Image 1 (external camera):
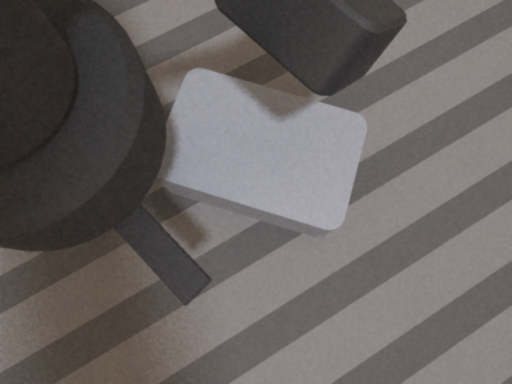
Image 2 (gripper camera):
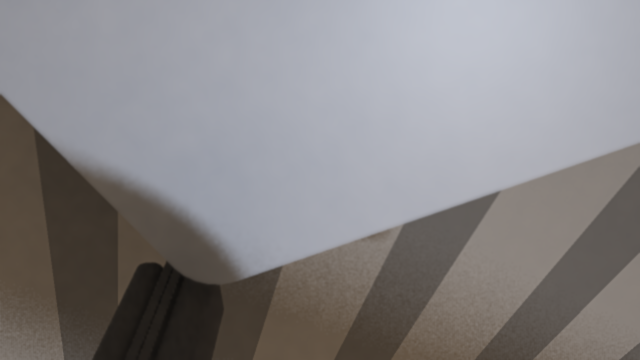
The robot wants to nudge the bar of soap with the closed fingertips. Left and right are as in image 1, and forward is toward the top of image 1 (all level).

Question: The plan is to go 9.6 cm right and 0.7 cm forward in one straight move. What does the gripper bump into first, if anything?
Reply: The bar of soap
